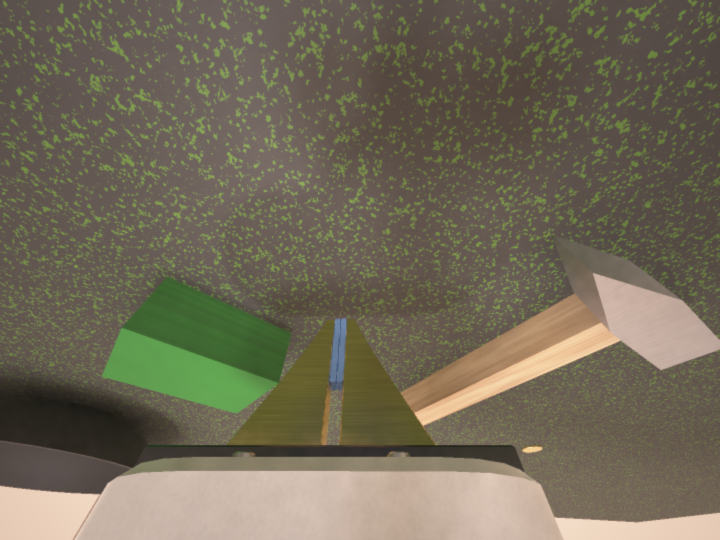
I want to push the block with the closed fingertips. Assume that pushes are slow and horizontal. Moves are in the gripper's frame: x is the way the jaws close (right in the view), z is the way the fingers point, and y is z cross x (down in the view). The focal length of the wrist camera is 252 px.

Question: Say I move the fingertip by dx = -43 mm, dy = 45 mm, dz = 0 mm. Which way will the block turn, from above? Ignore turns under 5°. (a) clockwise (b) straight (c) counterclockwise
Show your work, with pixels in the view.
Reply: The push goes from (341, 323) to (268, 375).
In the view, it goes mostly left.
The center of mass is at (206, 352). Projected to the push's height, it's at (203, 357).
The push's line passes below the center of mass.
Pushing left, below the center of mass, turns it clockwise.
Answer: a
